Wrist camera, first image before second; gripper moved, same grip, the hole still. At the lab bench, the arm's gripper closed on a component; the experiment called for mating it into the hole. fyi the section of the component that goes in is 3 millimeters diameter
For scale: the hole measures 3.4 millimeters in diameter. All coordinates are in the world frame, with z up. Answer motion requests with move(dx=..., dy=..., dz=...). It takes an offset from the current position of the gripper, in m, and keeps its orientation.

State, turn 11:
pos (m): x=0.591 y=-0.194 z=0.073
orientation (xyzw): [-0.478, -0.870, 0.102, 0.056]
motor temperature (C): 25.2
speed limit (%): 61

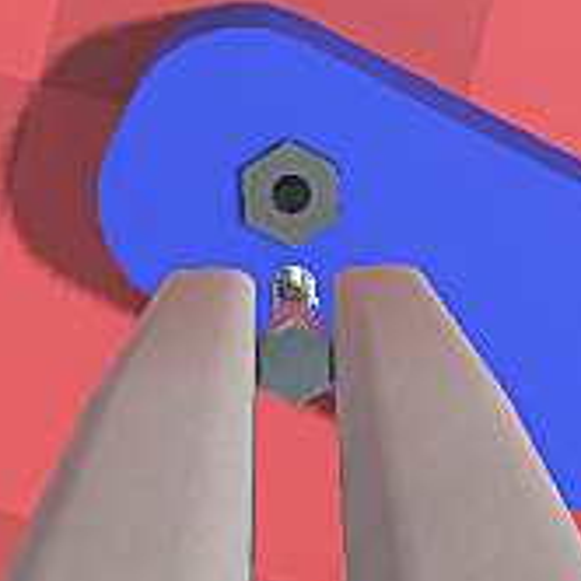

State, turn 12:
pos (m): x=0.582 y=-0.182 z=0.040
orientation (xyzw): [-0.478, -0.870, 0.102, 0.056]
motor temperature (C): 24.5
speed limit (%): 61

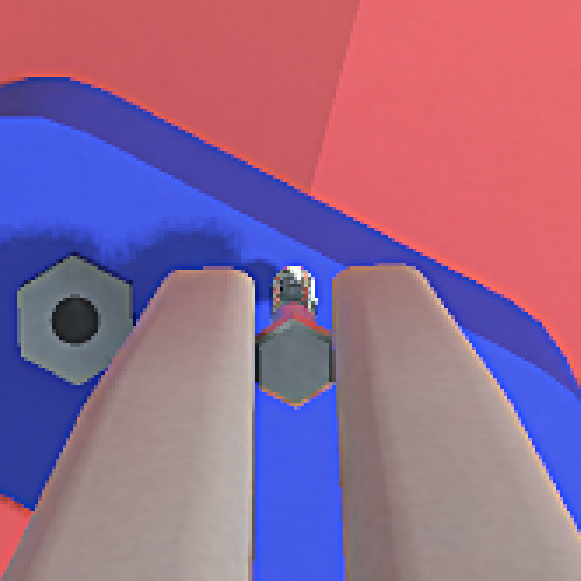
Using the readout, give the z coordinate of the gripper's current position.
0.040 m
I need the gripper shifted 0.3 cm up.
move(dx=0.000, dy=0.000, dz=0.003)
